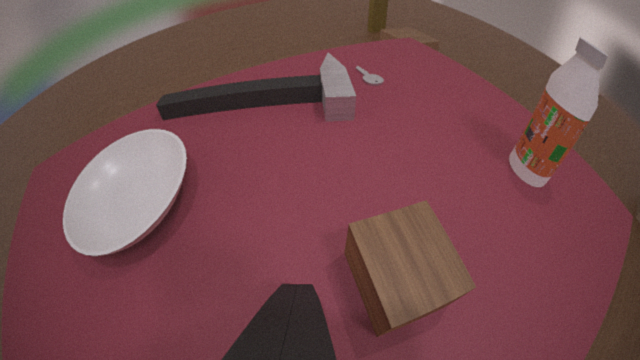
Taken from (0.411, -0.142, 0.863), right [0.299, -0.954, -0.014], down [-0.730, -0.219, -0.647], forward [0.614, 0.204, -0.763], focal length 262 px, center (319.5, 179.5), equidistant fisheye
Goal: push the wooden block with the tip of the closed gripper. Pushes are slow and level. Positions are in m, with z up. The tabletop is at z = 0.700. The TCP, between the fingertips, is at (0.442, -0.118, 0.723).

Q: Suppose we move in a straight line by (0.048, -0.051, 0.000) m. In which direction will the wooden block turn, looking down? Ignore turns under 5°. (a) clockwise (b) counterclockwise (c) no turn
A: a
